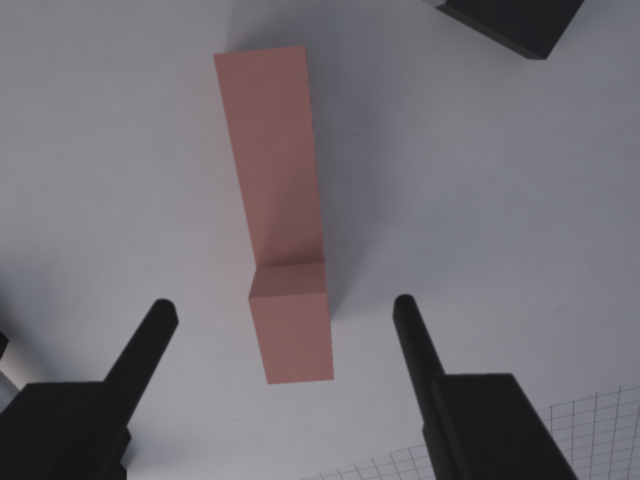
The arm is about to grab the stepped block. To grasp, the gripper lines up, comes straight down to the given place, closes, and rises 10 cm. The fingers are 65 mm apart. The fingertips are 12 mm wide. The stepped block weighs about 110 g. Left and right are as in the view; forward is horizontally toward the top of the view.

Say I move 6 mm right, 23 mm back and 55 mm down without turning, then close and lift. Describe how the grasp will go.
It's held firmly, and lifts cleanly.

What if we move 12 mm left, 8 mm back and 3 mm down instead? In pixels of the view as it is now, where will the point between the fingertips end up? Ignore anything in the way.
(250, 321)

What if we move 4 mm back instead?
(286, 319)

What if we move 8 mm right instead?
(310, 307)

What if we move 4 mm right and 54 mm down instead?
(302, 228)
